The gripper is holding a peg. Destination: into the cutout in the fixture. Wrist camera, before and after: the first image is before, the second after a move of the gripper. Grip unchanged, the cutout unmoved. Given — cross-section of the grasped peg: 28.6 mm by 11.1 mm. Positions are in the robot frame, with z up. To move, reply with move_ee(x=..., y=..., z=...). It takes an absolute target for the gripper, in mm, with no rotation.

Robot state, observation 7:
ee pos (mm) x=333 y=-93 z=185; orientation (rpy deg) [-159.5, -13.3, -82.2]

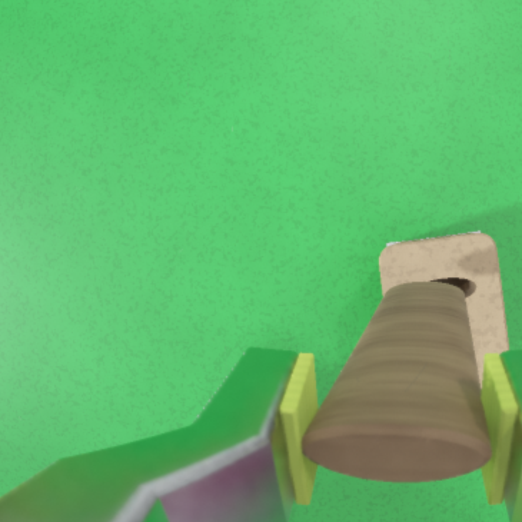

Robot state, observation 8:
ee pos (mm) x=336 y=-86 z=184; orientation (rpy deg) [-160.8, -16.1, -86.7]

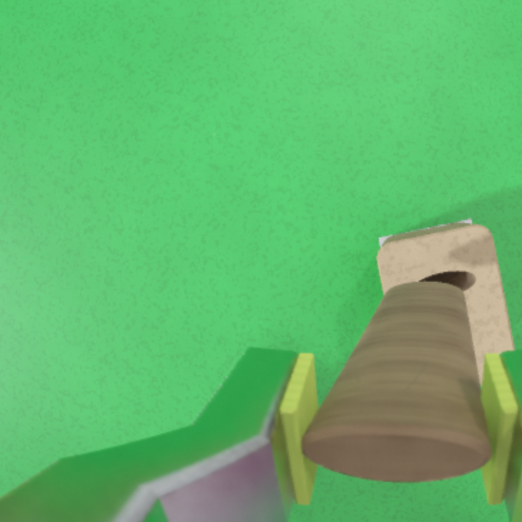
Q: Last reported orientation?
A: [-160.8, -16.1, -86.7]
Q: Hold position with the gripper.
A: move_ee(x=336, y=-86, z=184)
